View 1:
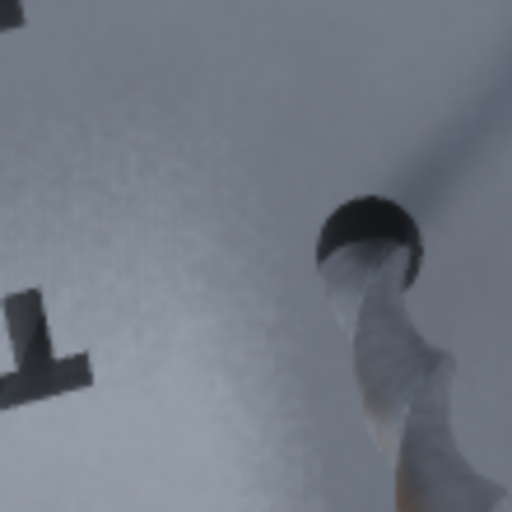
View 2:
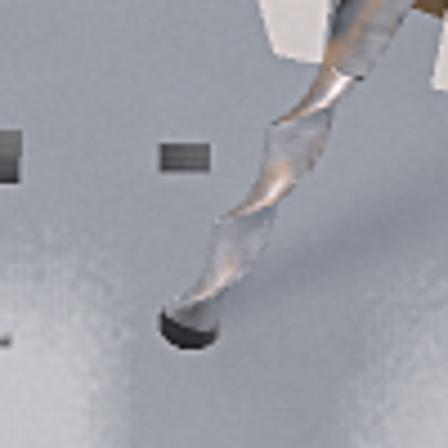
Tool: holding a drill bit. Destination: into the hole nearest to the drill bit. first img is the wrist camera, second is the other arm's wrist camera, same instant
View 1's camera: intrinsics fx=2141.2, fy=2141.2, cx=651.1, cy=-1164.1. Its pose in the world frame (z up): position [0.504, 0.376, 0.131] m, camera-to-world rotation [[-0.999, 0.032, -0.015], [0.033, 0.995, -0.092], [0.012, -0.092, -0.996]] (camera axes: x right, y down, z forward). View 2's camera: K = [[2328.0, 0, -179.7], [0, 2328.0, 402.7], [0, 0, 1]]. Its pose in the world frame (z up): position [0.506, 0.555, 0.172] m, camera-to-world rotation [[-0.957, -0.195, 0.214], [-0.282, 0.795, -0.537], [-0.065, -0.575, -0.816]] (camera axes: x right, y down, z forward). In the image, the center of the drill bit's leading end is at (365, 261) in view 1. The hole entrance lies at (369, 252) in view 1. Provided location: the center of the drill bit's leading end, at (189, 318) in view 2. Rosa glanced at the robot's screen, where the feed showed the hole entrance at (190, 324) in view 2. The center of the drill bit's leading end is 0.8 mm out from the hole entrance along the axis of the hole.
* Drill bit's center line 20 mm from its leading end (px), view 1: (441, 473)
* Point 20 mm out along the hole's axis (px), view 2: (207, 166)
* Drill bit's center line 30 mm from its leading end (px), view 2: (334, 73)
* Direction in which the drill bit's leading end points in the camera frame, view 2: [-0.23, 0.57, 0.79]
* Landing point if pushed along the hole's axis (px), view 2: (188, 324)
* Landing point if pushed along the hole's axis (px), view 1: (367, 253)

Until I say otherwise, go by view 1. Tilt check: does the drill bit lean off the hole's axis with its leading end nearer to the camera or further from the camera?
Further

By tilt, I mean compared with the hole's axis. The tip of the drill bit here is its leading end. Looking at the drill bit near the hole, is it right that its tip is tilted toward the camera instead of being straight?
No

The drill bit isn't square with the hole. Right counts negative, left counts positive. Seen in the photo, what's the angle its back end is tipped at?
-14°

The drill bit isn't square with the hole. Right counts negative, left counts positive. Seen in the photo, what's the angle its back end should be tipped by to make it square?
14°

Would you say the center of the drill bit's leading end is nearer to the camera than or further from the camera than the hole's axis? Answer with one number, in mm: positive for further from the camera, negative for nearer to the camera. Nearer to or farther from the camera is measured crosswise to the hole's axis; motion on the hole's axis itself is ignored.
0.1
